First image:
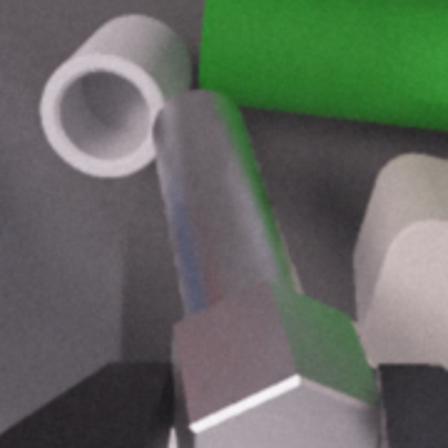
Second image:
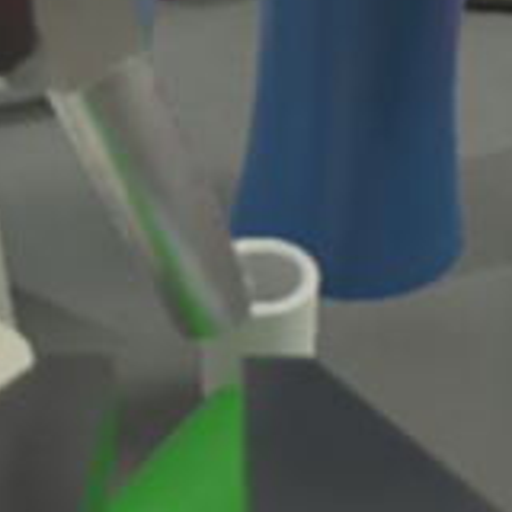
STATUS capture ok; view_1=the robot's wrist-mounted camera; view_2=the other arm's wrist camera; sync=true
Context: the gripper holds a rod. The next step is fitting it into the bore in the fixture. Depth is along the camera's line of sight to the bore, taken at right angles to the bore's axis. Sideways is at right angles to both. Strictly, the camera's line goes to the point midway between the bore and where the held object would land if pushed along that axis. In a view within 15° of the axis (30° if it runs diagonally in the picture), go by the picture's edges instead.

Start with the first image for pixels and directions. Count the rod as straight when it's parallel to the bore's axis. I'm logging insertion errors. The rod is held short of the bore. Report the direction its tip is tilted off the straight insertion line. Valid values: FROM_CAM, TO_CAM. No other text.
TO_CAM
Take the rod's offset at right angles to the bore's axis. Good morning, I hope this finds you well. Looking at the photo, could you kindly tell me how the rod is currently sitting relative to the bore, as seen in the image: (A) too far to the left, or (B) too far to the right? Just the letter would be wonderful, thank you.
B
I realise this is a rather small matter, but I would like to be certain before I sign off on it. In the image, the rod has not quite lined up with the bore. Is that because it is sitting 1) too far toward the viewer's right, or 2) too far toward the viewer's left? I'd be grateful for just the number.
1
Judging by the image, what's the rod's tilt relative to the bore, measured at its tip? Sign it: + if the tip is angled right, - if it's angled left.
-18°
